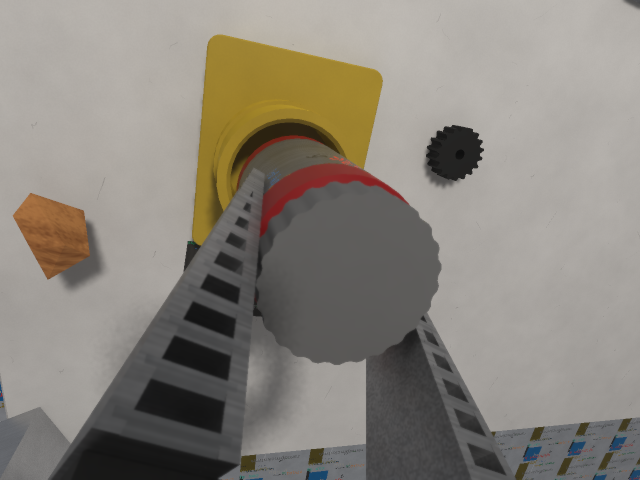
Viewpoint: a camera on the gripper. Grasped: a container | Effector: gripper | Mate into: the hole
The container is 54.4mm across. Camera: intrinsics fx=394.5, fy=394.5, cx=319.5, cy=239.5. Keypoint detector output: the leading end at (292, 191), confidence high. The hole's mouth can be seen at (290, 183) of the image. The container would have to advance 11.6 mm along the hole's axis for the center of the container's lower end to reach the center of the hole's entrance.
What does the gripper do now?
It's lined up and straight, so guide it straight in.
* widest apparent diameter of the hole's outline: 117 px
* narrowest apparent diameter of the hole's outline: 113 px
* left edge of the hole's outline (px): (230, 186)
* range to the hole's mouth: 20.6 cm
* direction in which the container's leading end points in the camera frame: [-0.23, -0.37, 0.90]
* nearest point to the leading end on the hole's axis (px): (294, 189)
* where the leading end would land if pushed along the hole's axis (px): (289, 185)
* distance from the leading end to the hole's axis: 1.4 mm
